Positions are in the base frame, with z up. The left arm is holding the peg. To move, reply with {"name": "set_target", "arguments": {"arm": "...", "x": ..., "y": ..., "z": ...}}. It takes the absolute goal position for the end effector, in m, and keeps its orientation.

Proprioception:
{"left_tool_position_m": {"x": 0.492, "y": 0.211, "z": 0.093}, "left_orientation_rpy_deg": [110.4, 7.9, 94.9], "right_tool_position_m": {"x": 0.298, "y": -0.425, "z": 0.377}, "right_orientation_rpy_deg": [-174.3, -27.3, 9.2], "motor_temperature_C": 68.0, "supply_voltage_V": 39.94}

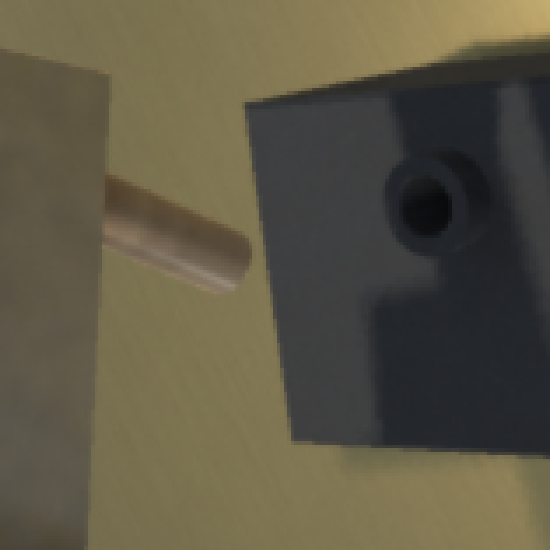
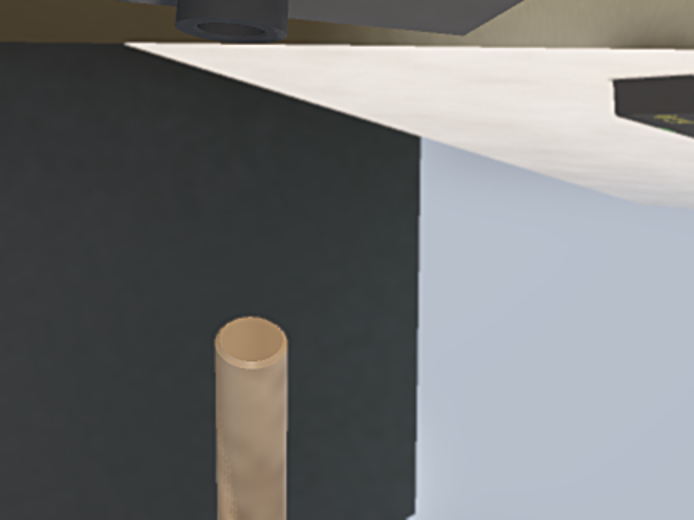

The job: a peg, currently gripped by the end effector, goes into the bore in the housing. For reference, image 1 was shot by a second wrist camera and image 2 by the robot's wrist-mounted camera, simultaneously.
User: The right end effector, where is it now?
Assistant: {"x": 0.298, "y": -0.425, "z": 0.377}
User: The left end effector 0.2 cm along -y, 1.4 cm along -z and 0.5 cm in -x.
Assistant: {"name": "set_target", "arguments": {"arm": "left", "x": 0.487, "y": 0.209, "z": 0.079}}
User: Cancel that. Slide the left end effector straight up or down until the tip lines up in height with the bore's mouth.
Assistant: {"name": "set_target", "arguments": {"arm": "left", "x": 0.492, "y": 0.211, "z": 0.068}}
